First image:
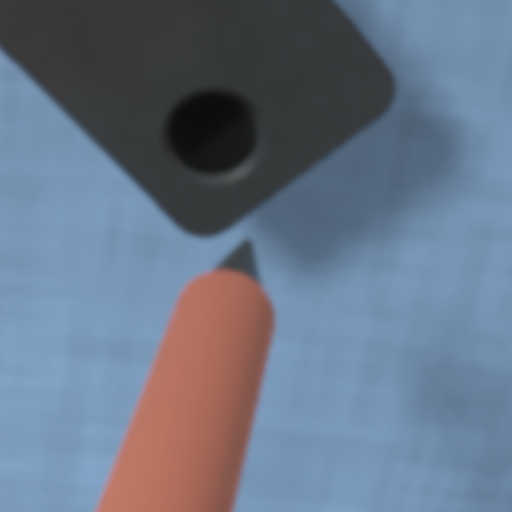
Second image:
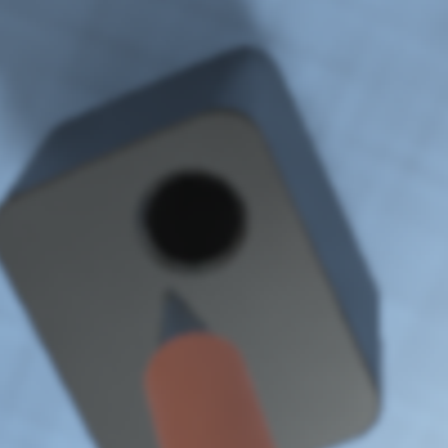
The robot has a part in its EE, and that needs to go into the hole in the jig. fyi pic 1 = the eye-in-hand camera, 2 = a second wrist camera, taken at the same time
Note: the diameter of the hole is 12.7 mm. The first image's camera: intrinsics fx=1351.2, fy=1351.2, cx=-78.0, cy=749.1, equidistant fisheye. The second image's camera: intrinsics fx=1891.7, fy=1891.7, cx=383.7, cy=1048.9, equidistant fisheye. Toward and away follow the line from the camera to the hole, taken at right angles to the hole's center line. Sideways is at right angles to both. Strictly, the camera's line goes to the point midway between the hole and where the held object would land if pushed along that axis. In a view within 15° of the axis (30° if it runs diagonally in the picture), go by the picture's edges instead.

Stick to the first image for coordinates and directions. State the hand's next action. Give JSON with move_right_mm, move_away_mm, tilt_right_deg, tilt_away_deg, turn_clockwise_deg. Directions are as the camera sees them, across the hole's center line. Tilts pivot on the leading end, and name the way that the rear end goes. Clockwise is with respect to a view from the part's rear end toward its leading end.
{"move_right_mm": 0.4, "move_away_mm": -1.0, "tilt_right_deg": 12, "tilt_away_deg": 8, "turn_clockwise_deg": 0}
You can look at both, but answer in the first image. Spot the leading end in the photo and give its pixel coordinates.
x=247, y=242
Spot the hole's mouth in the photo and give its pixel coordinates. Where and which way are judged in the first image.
x=214, y=137
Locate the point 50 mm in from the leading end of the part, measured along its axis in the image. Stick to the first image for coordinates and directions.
x=186, y=444
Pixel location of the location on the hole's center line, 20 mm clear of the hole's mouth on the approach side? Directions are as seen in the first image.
x=233, y=191
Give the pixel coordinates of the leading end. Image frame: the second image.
x=169, y=291
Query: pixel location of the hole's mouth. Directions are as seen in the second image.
x=191, y=222
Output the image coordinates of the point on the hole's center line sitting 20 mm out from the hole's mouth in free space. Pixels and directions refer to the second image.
x=177, y=265
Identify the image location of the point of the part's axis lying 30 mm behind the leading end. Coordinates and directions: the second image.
x=206, y=413
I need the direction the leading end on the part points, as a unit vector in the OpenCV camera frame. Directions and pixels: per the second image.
[-0.22, -0.73, 0.65]
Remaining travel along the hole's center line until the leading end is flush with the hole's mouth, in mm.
33.4 mm
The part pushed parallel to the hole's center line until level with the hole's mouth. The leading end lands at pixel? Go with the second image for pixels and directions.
x=194, y=215
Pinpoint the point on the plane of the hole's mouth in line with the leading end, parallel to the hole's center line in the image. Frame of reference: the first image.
x=213, y=143
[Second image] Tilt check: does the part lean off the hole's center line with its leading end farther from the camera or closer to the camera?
Closer
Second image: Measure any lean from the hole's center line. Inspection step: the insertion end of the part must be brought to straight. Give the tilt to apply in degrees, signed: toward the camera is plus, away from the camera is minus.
-3°
